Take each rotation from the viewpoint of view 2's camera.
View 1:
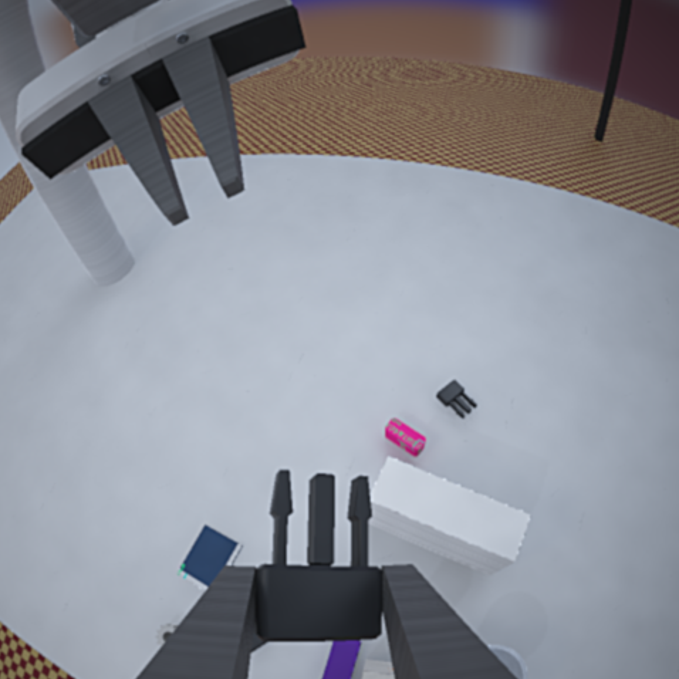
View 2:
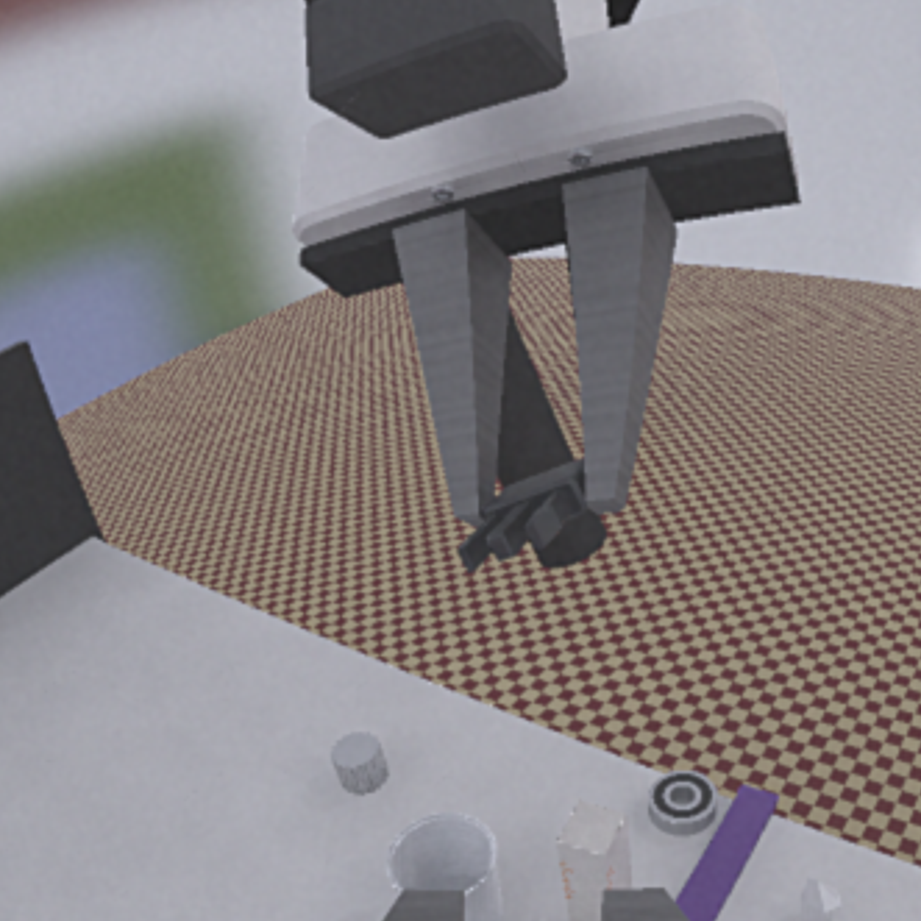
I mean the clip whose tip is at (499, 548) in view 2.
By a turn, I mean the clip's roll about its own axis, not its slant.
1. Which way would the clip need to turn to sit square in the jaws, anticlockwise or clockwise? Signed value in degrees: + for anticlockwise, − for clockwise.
-13
